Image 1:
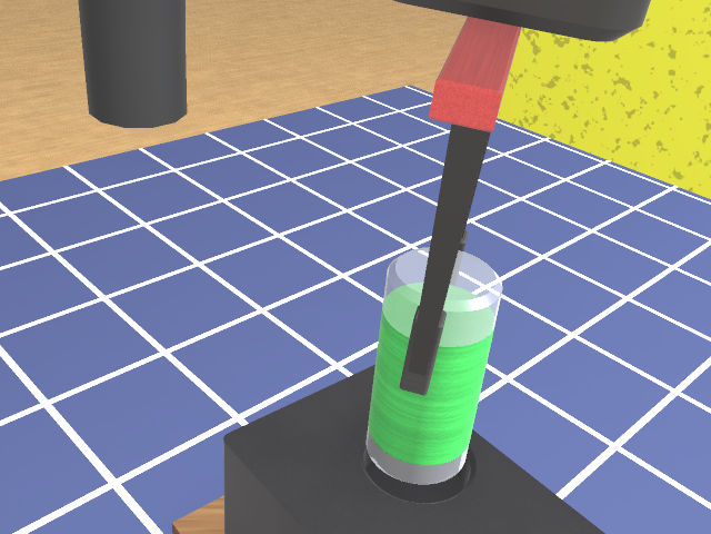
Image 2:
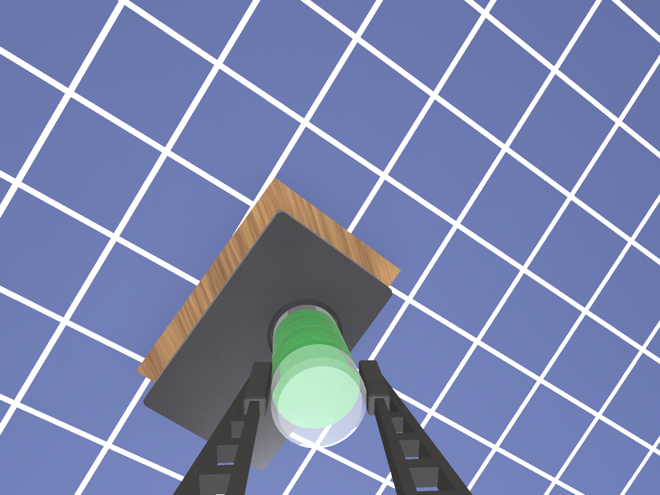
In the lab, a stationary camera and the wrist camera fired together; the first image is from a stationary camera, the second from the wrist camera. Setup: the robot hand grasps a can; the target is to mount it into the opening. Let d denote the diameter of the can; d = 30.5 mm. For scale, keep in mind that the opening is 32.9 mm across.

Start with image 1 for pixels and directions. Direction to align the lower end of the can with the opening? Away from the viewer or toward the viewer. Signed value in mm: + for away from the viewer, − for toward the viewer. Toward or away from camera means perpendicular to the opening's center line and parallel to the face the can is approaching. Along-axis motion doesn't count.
0.0
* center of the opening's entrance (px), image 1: x=417, y=457
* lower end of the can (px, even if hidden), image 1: x=415, y=450
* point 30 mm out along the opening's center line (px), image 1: x=430, y=381
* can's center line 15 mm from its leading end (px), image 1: x=421, y=413
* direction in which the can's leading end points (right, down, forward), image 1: [-0.08, 0.85, 0.51]
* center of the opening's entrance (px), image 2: x=305, y=335
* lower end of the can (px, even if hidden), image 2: x=305, y=334
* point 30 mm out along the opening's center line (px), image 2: x=310, y=361
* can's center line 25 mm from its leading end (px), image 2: x=310, y=356
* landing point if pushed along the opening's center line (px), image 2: x=305, y=333
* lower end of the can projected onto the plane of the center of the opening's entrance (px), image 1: x=414, y=457
